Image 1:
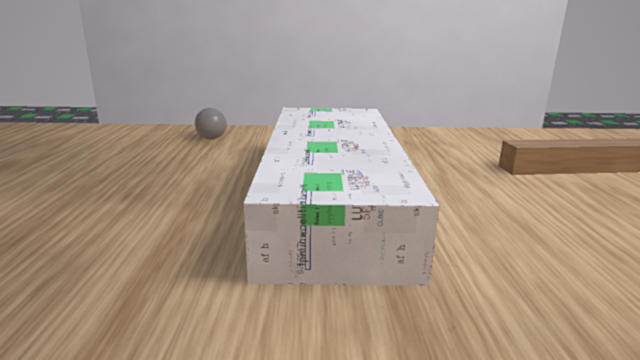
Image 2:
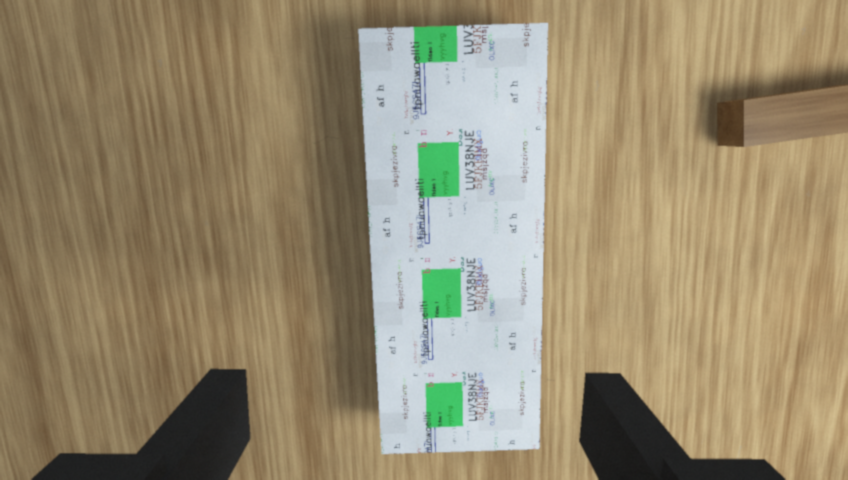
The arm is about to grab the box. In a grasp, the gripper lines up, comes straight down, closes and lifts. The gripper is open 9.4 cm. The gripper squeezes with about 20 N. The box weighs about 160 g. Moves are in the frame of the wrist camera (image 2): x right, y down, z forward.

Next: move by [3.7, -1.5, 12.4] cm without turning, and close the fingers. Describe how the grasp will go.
A finger hits the box on the way in.

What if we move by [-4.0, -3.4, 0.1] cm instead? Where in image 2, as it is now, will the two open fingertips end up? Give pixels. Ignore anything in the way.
[109, 281] and [441, 285]

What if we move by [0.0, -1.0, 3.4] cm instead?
[282, 344] and [551, 347]

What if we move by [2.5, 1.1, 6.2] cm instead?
[363, 381] and [594, 384]

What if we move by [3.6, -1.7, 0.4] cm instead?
[376, 341] and [699, 345]

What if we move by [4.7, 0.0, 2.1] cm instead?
[417, 382] and [705, 385]
